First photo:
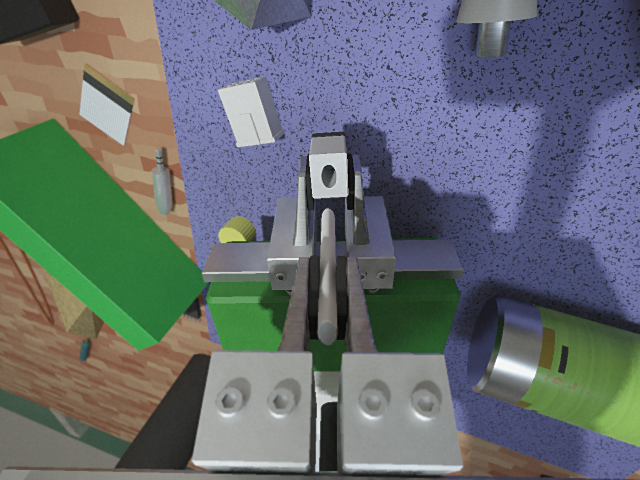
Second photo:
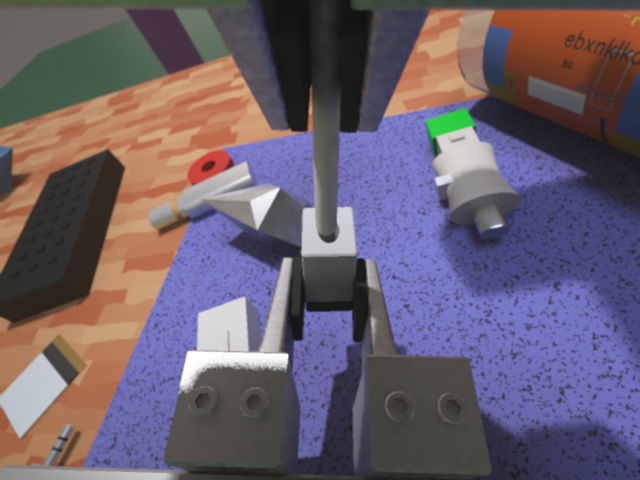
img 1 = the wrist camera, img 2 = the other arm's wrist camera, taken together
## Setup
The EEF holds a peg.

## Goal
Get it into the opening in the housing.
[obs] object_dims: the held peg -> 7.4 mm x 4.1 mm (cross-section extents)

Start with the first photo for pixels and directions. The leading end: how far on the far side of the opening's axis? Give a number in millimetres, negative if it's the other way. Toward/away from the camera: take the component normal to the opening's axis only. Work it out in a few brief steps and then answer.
The first photo: leading end at (328, 218), opening at (329, 176)
The second photo: leading end at (326, 222), opening at (328, 229)
Let g be the gap along the axis, d the offset away from the first photo's camera, and s the offset to the right in the first photo
s ≈ -0.2 mm
In the first photo it looks 12.9 mm out along the axis: 0.39 g + 0.92 d = 12.9
In the second photo it looks 1.3 mm out along the axis: 0.7 g - 0.72 d - 0.02 s = 1.3
Solving: g = 11.3 mm, d = 9.2 mm
Final answer: 9.2
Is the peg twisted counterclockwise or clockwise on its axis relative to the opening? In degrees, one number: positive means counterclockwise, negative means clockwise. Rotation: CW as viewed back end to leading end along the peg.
-1
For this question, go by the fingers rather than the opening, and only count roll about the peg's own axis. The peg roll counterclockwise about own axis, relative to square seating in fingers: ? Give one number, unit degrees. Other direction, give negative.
3
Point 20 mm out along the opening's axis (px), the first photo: (329, 205)
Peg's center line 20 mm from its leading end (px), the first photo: (328, 255)
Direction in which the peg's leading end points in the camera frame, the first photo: [0.02, -0.54, 0.84]
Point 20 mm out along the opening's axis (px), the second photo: (329, 156)
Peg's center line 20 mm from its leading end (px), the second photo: (326, 129)
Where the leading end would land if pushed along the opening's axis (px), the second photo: (326, 260)
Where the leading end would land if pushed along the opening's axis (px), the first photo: (328, 202)
